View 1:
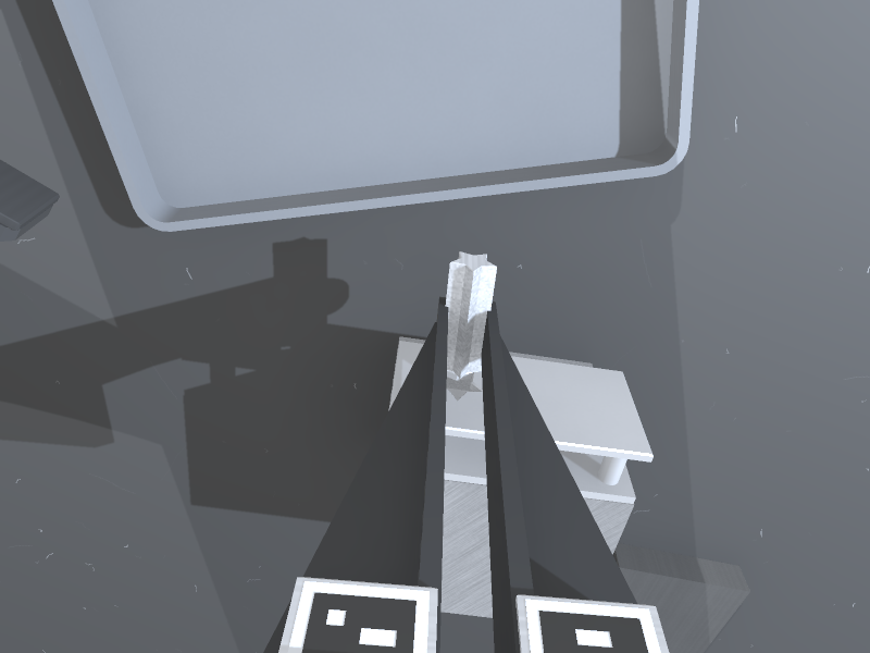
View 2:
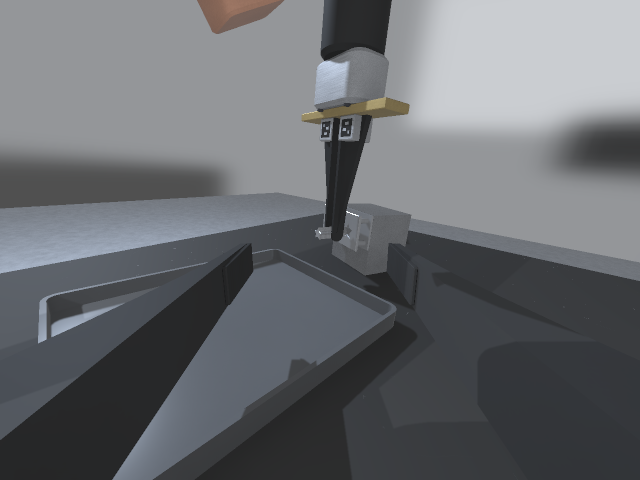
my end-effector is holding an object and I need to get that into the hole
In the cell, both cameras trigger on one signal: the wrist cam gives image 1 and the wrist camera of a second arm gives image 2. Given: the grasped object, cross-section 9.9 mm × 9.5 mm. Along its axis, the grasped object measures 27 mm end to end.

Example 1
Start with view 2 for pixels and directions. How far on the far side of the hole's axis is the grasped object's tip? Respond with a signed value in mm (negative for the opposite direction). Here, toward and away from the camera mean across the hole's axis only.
-0.1

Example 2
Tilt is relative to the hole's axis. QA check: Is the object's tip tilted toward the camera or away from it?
The tip is tilted 3° away from the camera.

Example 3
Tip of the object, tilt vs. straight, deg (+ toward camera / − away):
-3°
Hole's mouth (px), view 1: (457, 382)
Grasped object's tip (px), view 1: (460, 366)
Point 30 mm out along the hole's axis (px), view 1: (480, 270)
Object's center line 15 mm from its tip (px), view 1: (467, 311)
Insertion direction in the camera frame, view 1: [-0.14, 0.84, 0.52]
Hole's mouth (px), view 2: (347, 230)
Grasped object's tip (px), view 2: (343, 231)
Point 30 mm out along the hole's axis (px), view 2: (318, 232)
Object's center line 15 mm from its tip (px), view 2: (329, 232)
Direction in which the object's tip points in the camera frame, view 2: [0.84, -0.09, 0.54]
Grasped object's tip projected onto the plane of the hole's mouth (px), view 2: (347, 230)
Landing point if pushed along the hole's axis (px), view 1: (457, 382)
